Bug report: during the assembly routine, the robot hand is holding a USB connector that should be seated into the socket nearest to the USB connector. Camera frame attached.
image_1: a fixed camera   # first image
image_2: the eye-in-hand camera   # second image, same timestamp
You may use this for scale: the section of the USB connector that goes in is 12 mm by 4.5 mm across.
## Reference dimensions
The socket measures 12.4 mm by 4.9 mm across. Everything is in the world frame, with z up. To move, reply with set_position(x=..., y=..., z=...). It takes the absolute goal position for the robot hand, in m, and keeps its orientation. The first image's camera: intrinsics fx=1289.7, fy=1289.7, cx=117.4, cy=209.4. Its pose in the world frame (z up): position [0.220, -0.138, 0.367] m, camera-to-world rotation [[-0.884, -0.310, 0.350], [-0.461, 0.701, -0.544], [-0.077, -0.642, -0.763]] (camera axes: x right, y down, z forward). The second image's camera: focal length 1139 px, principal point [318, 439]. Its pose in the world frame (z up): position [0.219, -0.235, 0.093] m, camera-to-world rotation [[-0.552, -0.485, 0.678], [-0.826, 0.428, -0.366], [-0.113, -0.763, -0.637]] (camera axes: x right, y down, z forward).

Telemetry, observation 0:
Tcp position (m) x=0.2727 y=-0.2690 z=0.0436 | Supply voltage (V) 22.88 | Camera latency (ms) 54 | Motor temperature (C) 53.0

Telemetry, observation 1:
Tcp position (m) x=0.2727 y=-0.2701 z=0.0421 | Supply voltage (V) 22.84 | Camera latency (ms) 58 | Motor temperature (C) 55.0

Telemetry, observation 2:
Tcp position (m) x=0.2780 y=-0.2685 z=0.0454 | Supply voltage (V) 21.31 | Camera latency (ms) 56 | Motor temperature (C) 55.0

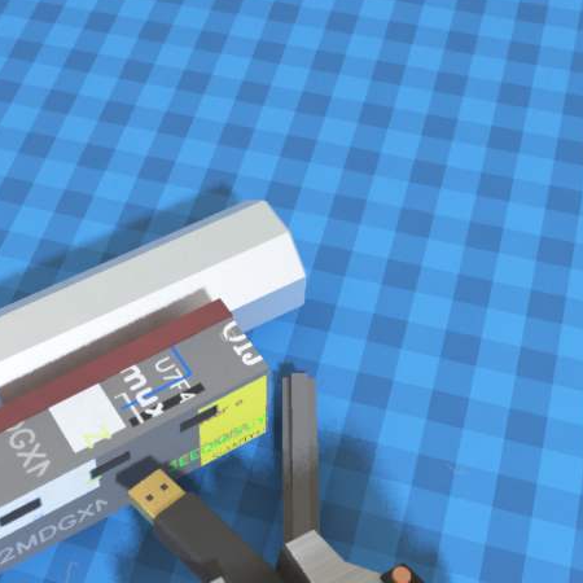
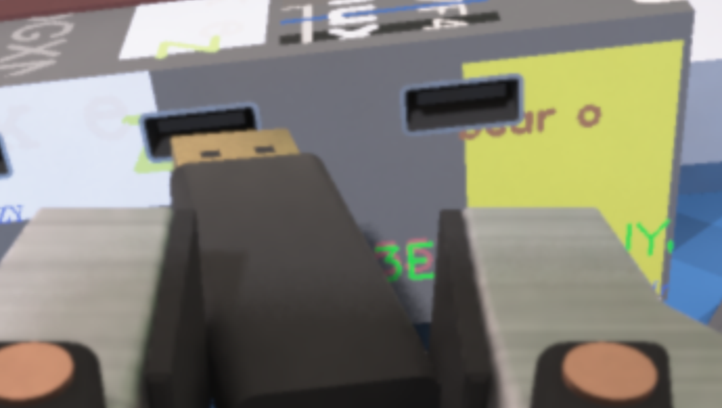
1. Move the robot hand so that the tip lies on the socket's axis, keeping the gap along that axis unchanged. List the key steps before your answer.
Now at x=0.2780 y=-0.2685 z=0.0454
Move by x=0.0025 y=0.0037 z=-0.0026
x: 0.2780 + 0.0025 = 0.2805
y: -0.2685 + 0.0037 = -0.2648
z: 0.0454 - 0.0026 = 0.0428
So: set_position(x=0.2805, y=-0.2648, z=0.0428)
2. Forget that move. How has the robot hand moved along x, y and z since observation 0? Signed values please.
x=0.0053 y=0.0005 z=0.0018
